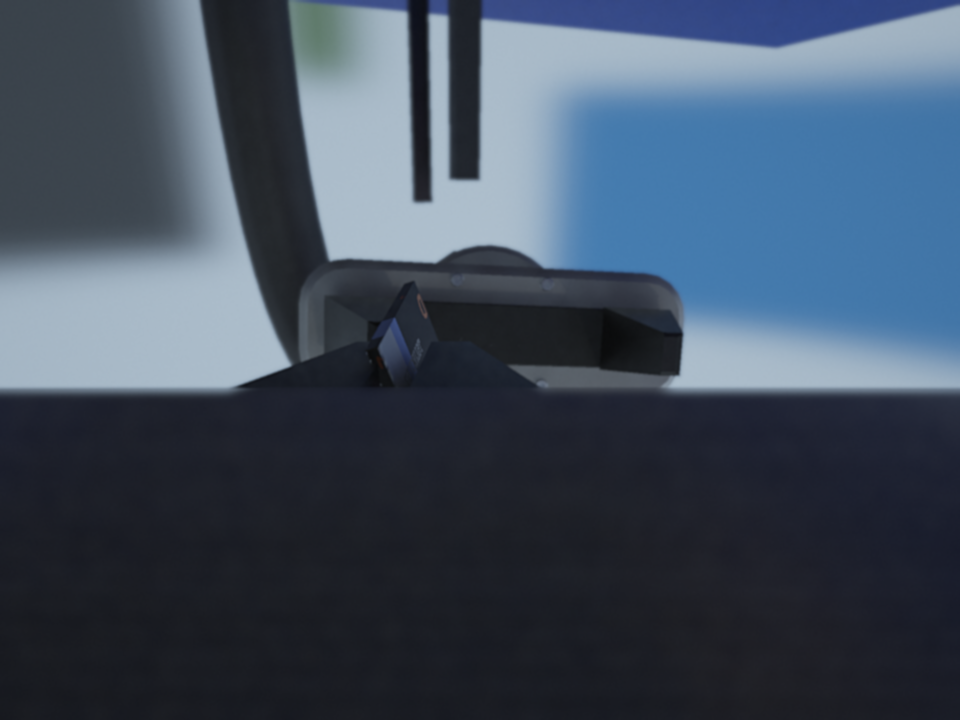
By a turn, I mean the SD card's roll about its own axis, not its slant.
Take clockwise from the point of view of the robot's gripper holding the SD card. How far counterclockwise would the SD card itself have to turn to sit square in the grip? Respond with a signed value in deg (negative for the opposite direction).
-18

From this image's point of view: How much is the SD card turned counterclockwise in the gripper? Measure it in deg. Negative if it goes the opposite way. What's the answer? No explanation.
+18
